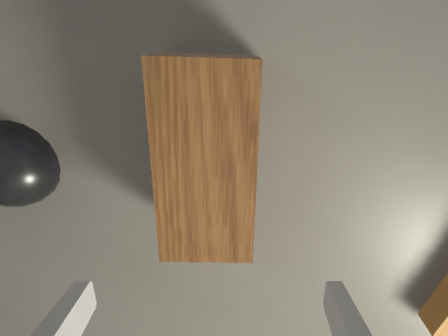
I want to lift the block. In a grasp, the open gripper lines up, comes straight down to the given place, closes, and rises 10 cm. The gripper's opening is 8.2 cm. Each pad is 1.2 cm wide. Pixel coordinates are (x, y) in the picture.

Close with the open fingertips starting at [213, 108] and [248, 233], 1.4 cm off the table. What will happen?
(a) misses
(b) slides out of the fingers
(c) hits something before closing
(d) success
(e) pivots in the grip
c
